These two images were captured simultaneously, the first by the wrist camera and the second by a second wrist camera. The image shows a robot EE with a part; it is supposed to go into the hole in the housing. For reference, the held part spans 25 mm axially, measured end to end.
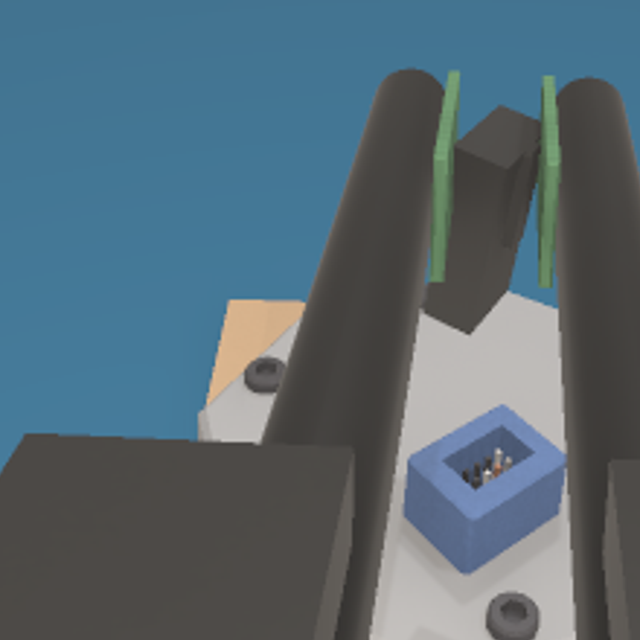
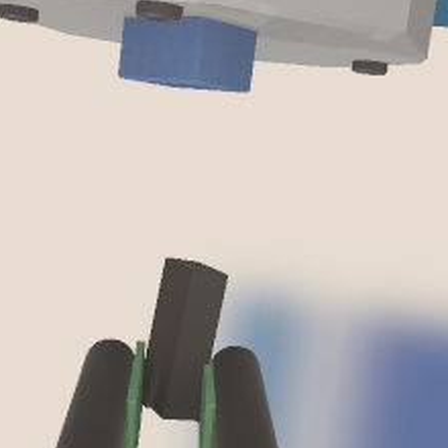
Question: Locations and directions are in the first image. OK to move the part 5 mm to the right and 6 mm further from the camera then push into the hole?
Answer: Not yet. Swing the part's back end 5 deg to the left and 2 deg further from the camera, pivoting on its leading end. Turn it 21 deg clockwise, as seen from its back end. Then make that move, and slide it straight in.

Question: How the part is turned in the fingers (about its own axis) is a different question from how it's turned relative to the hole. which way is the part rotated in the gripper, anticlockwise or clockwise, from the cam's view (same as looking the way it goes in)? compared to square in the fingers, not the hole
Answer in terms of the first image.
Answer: clockwise
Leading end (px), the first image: (466, 302)
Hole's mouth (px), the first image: (489, 456)
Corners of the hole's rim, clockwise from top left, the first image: (441, 460), (502, 424), (535, 452), (475, 490)
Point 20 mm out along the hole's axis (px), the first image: (504, 336)
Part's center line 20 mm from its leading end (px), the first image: (496, 168)
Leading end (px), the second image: (196, 265)
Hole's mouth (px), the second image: (183, 85)
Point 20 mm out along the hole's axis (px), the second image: (169, 205)
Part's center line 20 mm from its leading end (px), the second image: (172, 381)
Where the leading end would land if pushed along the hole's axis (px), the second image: (218, 87)
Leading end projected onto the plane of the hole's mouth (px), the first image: (445, 483)

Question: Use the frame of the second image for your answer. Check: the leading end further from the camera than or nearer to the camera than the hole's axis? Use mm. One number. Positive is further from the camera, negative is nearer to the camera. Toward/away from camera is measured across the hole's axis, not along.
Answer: -6
